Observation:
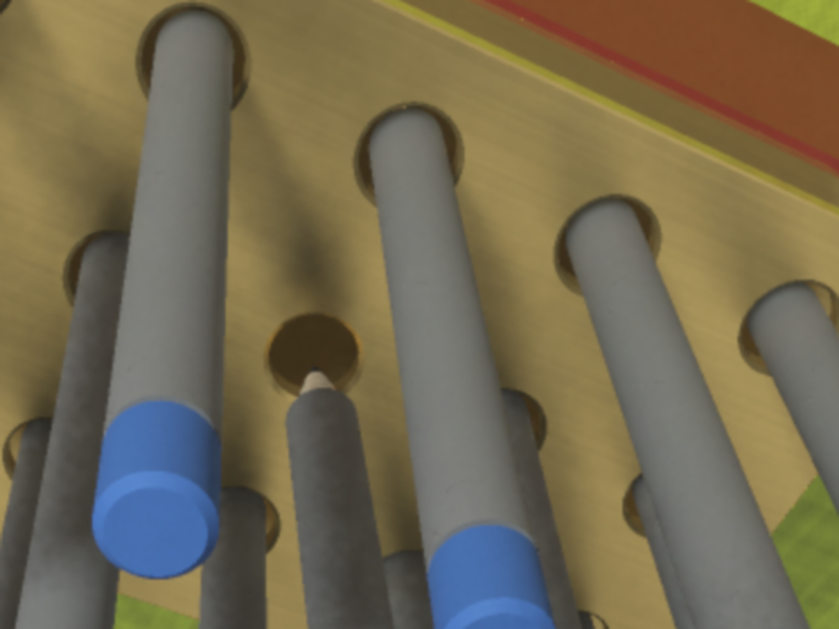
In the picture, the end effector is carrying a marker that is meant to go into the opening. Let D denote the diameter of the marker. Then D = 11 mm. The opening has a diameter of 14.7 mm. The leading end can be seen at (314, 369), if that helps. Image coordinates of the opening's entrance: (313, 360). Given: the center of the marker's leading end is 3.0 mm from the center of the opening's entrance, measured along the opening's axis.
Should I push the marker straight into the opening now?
No. Swing the marker's rear end 2° left, pivoting on its leading end. Then slide it straight in.
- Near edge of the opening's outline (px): (311, 316)
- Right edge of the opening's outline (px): (359, 356)
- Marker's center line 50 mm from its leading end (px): (339, 549)
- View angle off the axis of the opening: 27°
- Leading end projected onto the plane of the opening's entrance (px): (313, 359)
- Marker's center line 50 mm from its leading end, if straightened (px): (324, 547)
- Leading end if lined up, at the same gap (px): (314, 369)
